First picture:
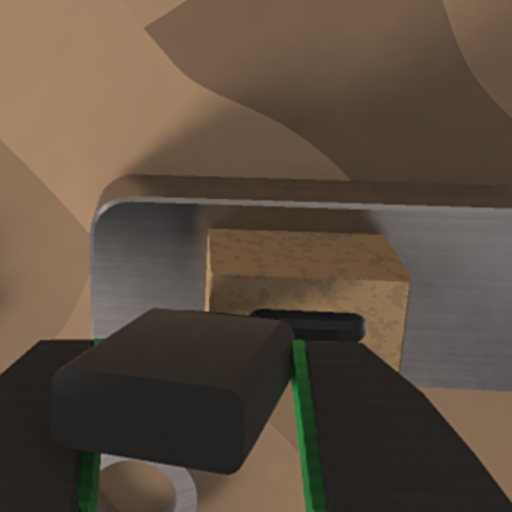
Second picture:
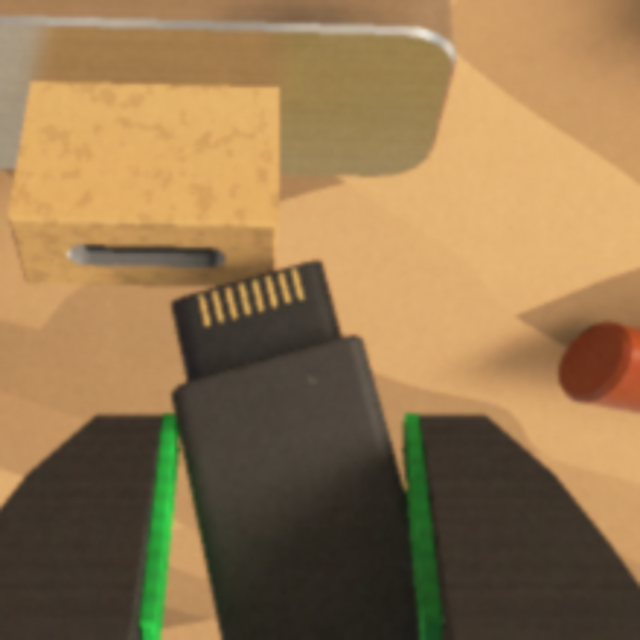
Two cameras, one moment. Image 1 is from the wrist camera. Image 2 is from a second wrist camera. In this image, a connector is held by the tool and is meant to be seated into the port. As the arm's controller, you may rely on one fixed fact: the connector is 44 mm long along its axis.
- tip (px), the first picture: (230, 330)
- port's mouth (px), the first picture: (306, 326)
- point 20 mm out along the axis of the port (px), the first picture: (324, 395)
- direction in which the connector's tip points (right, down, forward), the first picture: [0.37, -0.05, 0.93]
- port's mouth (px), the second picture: (146, 256)
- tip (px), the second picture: (246, 281)
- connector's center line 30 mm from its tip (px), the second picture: (312, 555)
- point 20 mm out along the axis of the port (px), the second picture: (132, 427)
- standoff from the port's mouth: 3 mm
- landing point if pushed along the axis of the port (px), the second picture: (247, 259)
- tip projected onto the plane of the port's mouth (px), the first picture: (229, 321)

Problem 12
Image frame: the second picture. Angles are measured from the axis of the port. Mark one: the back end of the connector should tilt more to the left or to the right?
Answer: left

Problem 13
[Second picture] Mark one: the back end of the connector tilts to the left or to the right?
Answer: right

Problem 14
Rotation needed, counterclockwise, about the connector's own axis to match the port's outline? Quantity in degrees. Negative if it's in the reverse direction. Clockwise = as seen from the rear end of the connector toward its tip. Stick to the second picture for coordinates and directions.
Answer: -3

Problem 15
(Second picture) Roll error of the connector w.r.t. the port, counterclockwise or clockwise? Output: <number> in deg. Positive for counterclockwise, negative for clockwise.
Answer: 3

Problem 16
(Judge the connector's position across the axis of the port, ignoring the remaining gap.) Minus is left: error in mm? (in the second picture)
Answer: 12 mm

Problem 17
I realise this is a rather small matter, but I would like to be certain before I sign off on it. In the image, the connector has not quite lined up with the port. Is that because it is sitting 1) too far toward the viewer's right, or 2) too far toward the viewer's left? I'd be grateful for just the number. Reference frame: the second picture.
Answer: 1

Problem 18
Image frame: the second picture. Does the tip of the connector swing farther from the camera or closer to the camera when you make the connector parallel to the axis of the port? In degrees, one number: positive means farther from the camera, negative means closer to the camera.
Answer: 14

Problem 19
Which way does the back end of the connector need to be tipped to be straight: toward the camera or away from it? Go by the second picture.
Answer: The back end needs to be tipped toward the camera.

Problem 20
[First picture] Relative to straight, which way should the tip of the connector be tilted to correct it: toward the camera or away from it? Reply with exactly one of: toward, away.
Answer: toward

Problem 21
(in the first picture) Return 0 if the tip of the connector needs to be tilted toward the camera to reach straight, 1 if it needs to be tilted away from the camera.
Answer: 0
